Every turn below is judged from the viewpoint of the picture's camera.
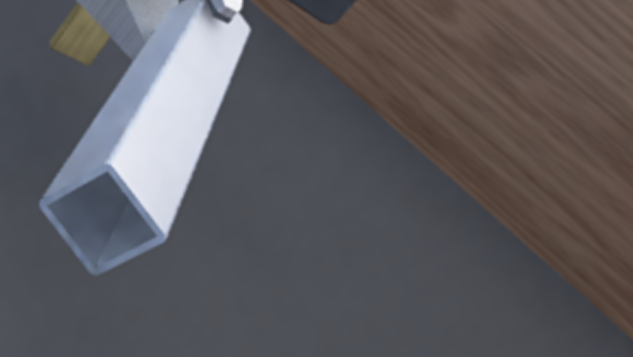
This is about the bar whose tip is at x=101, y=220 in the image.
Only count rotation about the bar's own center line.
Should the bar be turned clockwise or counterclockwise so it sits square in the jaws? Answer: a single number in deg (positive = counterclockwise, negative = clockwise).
+18
